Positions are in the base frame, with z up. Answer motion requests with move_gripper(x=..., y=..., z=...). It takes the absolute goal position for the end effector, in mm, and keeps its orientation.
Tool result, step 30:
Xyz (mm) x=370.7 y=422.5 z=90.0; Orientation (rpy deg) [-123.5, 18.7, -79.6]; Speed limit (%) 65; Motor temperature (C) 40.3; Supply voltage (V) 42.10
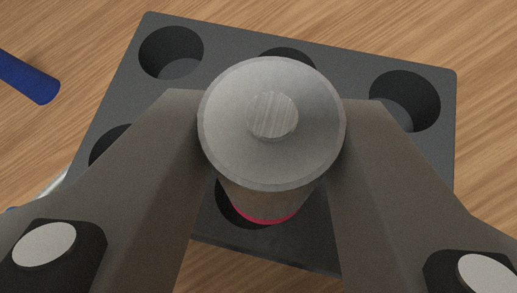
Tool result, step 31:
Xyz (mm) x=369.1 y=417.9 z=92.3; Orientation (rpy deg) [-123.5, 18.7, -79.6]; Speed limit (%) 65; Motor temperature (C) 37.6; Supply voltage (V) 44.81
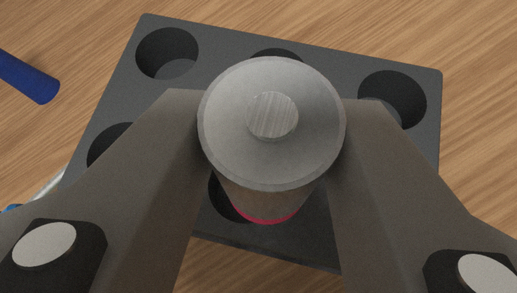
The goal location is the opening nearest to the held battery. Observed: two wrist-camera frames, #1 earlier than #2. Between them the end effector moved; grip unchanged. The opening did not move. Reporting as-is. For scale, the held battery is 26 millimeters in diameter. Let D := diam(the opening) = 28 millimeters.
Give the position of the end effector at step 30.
x=370.7 y=422.5 z=90.0
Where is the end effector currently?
x=369.1 y=417.9 z=92.3
